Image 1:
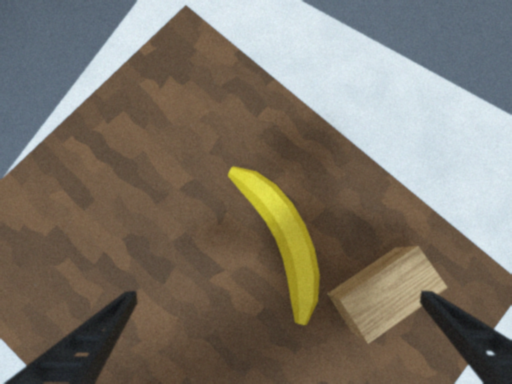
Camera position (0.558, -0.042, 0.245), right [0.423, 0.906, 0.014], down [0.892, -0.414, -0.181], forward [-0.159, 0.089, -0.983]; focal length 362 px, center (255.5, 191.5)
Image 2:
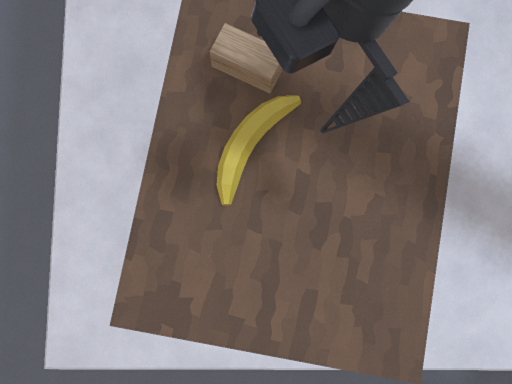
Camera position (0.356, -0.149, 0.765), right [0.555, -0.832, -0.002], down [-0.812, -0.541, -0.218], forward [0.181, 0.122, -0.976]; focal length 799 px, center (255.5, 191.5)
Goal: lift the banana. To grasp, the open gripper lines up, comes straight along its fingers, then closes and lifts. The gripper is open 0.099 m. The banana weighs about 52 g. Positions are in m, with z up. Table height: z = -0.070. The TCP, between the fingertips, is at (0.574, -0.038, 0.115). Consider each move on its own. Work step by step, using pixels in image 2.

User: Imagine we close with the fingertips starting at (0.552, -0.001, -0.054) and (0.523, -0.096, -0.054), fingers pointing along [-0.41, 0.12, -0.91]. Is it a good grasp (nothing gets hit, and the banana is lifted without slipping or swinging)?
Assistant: Open fingertips: (243, 135) and (303, 205)
Their height above the table: 0.016 m
Way in: a finger hits the banana at (246, 128).
Answer: No.

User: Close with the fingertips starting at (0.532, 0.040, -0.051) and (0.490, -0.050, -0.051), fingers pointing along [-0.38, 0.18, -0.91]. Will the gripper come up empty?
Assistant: Open fingertips: (201, 129) and (249, 207)
Their height above the table: 0.019 m
Way in: clear.
The fingers overlap it by 0.005 m from their tips.
They meet a corner or a slope.
That's too steep for friction to hold.
Answer: Yes.
